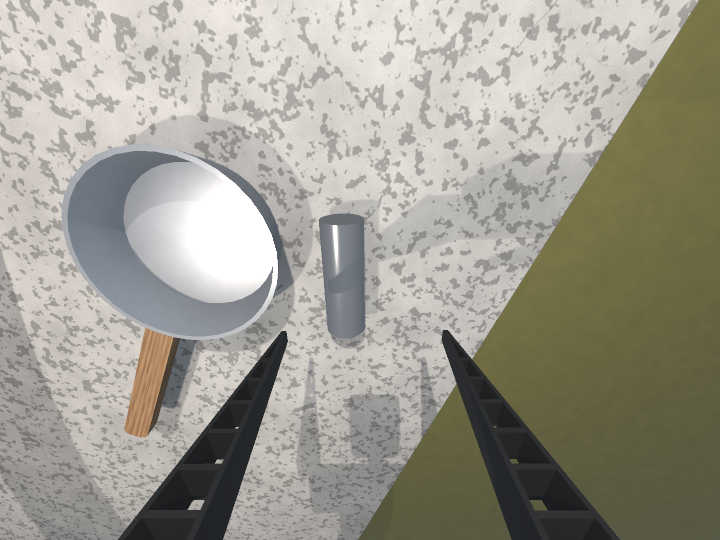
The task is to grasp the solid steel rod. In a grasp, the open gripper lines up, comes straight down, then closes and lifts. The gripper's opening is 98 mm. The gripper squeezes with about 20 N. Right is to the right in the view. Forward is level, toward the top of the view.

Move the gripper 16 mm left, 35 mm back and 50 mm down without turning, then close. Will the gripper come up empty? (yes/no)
yes

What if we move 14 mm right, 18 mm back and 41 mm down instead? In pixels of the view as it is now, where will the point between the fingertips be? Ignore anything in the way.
[382, 320]

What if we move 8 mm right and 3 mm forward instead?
[377, 331]

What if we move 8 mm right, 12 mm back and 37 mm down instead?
[374, 317]

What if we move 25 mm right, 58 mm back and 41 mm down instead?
[392, 359]

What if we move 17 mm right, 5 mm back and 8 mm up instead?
[392, 350]

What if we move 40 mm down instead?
[364, 302]

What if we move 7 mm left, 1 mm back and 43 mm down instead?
[354, 301]

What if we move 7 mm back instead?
[364, 344]
